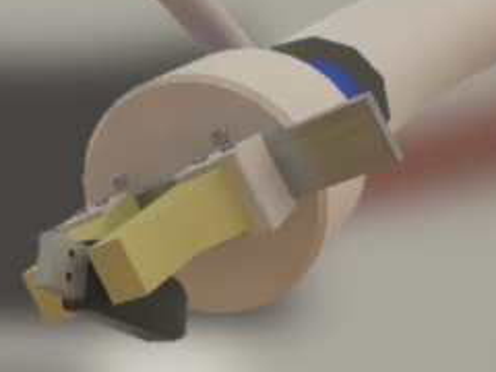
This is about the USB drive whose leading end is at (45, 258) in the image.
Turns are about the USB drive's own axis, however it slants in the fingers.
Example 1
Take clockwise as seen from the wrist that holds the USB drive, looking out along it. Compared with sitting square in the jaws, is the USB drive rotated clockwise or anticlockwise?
anticlockwise
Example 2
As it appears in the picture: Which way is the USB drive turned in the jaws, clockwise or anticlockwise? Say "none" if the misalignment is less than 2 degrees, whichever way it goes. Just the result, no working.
clockwise
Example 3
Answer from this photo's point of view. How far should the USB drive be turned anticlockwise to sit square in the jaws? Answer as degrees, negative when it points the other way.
10
